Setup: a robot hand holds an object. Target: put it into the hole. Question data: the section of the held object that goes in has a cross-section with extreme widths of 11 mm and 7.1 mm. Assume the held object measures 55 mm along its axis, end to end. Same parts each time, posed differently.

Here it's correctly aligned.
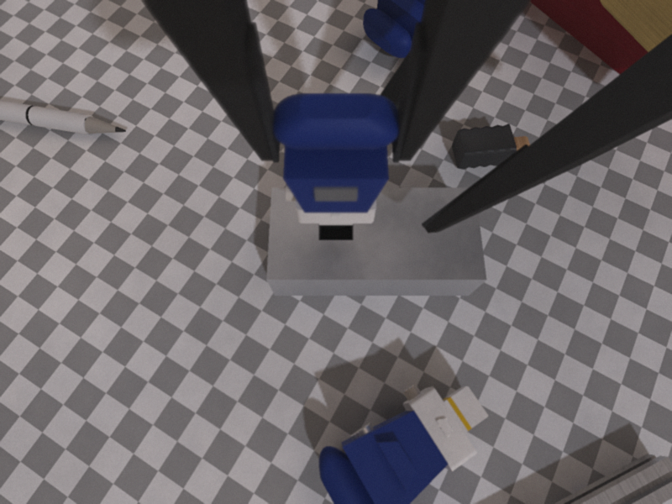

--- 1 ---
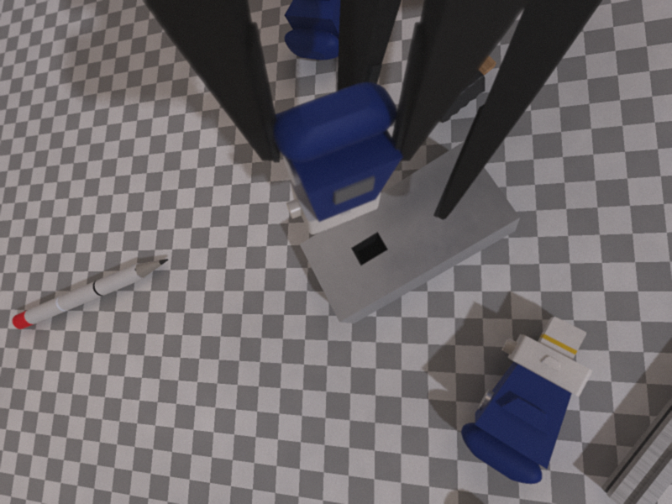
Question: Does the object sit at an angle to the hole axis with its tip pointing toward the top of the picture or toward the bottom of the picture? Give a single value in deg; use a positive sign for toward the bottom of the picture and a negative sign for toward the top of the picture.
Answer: 10
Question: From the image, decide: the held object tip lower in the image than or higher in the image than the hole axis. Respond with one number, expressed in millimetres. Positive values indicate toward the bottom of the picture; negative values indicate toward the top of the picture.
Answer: -6.4
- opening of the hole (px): (369, 248)
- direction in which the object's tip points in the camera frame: [0.00, 0.35, 0.94]

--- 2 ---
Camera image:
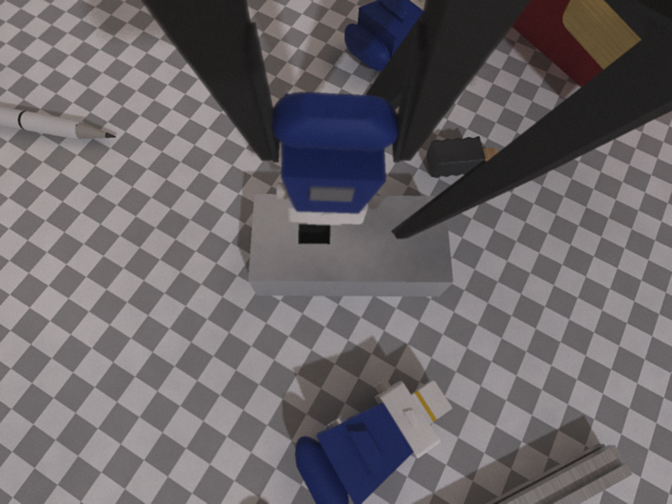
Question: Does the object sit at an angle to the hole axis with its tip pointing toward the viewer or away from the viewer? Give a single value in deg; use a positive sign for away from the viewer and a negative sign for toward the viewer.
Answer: 0
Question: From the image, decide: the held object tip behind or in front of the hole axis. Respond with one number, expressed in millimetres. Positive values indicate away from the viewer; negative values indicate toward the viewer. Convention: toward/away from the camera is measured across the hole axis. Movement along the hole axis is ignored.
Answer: -2.4
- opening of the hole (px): (314, 234)
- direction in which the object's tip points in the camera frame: [-0.08, 0.34, 0.94]

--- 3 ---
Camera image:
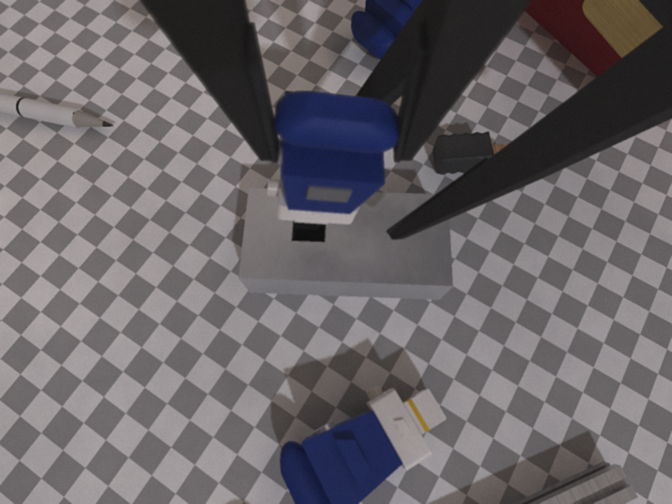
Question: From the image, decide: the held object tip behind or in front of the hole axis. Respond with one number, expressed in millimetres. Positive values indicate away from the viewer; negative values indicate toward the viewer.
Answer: -0.4
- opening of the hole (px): (308, 231)
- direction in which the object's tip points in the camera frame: [-0.17, 0.33, 0.93]

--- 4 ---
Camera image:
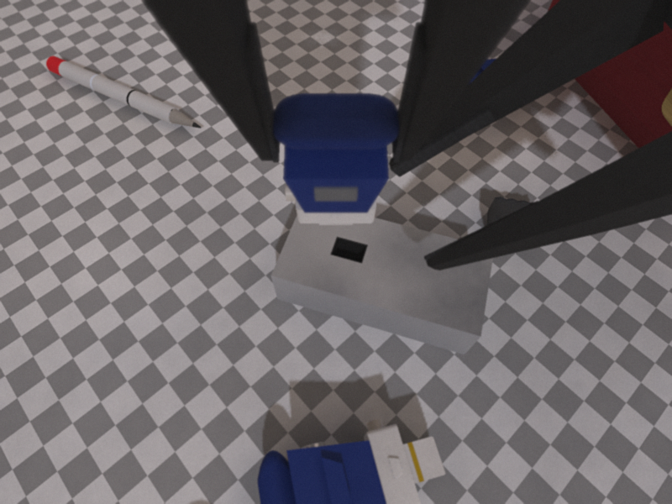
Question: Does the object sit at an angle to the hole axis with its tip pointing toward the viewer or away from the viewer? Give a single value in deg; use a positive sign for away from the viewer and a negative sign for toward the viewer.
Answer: 9
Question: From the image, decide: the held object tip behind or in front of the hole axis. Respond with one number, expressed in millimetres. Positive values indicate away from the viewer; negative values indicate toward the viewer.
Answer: 1.2
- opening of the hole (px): (349, 249)
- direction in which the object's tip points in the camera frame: [0.00, 0.35, 0.94]

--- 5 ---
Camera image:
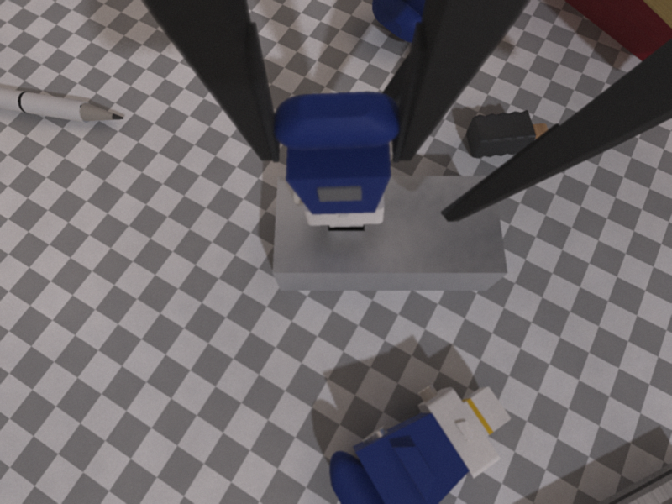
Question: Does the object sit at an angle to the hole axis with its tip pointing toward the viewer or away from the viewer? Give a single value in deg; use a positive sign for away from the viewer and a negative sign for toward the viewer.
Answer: -1
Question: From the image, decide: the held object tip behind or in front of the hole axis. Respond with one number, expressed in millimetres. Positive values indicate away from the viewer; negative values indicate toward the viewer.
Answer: 0.1
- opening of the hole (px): (346, 219)
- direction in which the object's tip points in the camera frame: [0.07, 0.36, 0.93]

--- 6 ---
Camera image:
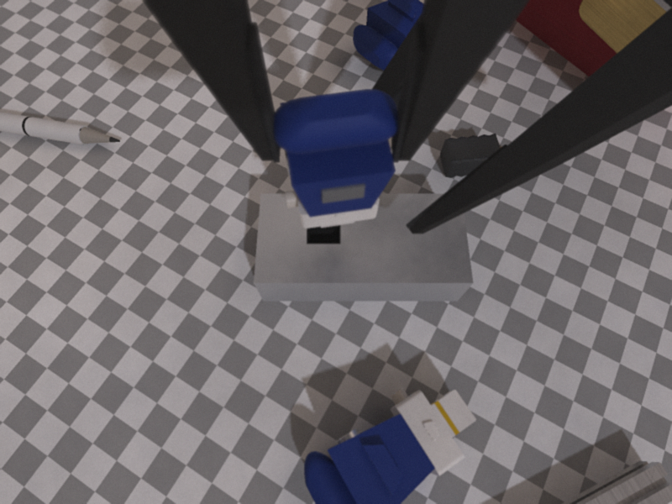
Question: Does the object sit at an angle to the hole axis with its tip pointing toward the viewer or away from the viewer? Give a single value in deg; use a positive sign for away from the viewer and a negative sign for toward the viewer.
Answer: 3
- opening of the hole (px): (323, 233)
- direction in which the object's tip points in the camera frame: [0.00, 0.35, 0.94]

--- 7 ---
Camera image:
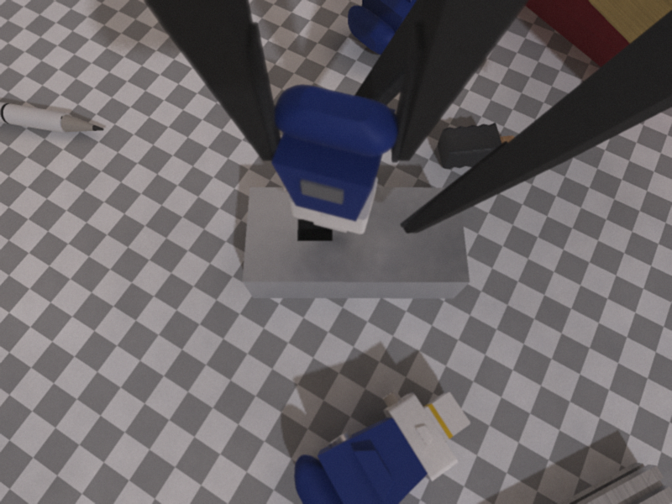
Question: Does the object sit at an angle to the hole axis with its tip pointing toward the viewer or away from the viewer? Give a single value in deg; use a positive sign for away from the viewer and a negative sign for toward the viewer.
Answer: -2
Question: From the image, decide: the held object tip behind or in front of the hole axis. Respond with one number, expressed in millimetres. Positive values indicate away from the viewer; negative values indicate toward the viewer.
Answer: 0.2
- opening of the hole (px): (315, 230)
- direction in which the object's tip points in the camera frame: [-0.02, 0.38, 0.92]
